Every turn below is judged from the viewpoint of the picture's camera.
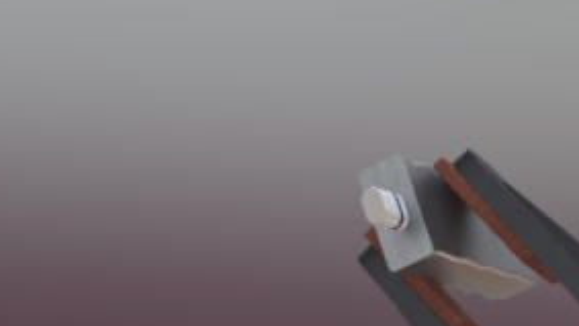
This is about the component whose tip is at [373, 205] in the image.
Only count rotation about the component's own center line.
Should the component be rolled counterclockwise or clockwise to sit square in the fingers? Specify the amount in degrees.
24° counterclockwise

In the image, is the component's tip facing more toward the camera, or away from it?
Toward
